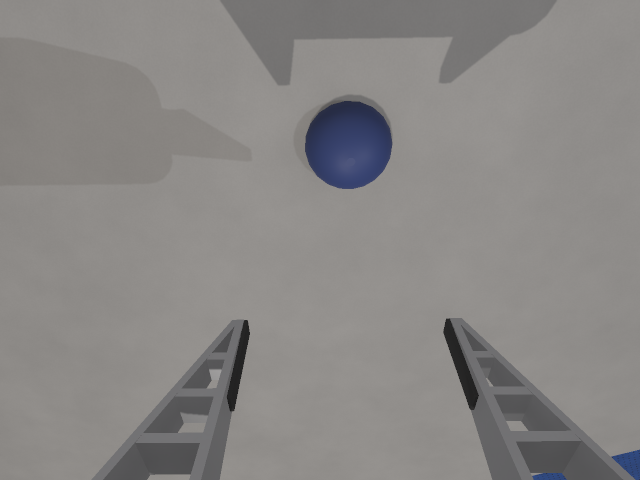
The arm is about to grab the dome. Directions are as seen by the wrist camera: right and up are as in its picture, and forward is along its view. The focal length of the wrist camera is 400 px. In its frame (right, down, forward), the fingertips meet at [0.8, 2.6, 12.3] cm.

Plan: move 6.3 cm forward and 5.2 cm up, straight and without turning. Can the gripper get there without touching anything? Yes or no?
Yes

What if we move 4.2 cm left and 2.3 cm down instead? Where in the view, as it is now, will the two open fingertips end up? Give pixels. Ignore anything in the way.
[113, 400] and [308, 399]

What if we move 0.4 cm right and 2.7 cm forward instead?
[273, 311] and [433, 309]
